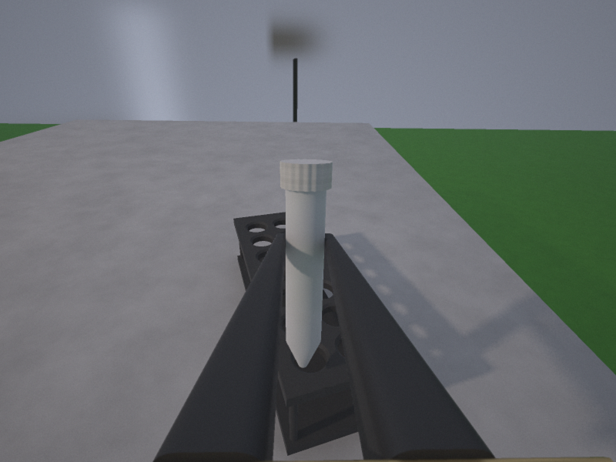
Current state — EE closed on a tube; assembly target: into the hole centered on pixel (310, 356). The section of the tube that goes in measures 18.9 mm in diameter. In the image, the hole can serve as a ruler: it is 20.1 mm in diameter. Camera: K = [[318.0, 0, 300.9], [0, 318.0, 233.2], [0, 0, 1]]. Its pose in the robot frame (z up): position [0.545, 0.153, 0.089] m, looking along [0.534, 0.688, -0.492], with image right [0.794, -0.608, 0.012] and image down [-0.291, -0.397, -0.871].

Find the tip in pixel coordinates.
(302, 364)

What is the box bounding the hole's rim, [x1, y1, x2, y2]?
[293, 343, 327, 370]

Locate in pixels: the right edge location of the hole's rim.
(327, 357)

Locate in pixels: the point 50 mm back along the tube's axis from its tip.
(304, 283)

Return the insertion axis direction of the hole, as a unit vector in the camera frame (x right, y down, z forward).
[-0.01, 0.87, 0.49]

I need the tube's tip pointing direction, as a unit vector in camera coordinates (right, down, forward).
[-0.01, 0.95, 0.31]

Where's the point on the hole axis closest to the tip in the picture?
(310, 346)

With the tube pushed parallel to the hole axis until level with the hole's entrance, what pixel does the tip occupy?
(302, 374)

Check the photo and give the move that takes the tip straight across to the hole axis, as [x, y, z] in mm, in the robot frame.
[11.4, 7.2, 0.0]

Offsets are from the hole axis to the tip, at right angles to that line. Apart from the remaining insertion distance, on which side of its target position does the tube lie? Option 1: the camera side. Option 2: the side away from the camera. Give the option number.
1

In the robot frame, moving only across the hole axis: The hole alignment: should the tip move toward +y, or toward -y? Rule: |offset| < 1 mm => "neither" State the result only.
+y

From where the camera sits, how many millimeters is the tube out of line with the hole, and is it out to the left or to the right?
4.1 mm, to the left

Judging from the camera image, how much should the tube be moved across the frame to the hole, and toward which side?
4.1 mm toward the right

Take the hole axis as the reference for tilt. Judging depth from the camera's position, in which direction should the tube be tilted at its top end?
Toward the camera's position

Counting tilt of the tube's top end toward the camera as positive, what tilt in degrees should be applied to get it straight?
11°

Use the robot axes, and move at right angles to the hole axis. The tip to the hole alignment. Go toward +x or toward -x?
+x

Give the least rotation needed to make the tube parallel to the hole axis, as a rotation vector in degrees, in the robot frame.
[9, -7, 0]
